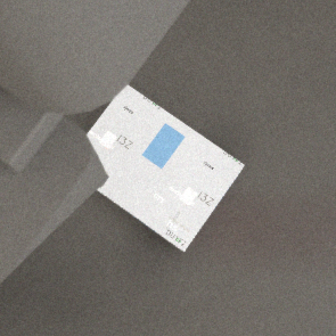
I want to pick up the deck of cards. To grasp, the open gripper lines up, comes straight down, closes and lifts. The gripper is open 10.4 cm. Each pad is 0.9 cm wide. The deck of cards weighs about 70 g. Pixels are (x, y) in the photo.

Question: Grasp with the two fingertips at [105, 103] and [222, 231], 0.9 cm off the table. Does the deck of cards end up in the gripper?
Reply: Yes.
